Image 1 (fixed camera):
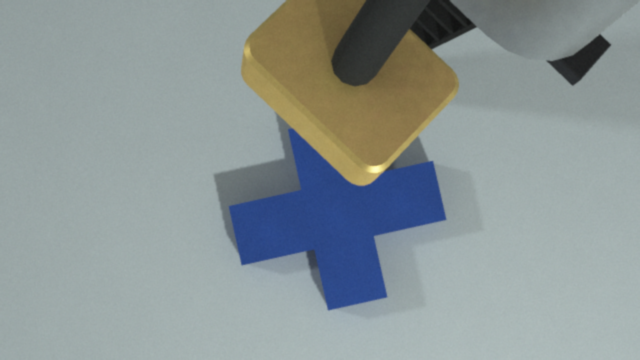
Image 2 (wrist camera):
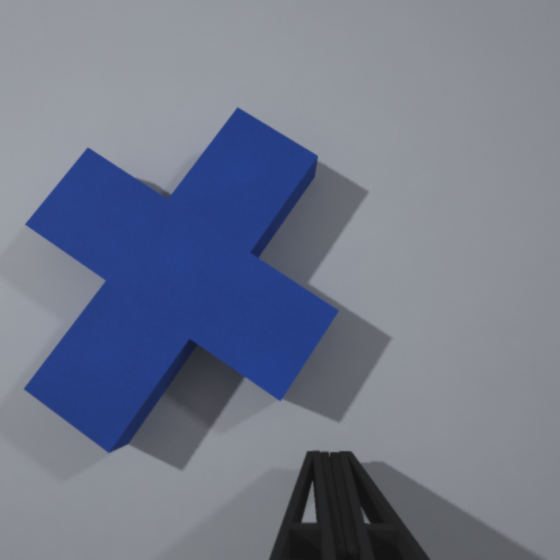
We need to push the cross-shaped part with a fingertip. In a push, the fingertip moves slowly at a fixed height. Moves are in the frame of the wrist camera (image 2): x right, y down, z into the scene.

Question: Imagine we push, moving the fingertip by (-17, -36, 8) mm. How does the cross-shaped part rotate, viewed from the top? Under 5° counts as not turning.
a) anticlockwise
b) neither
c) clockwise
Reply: a

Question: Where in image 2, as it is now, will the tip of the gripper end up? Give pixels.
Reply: (264, 319)

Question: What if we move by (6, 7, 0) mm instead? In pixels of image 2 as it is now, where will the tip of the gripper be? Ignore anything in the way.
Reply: (353, 490)
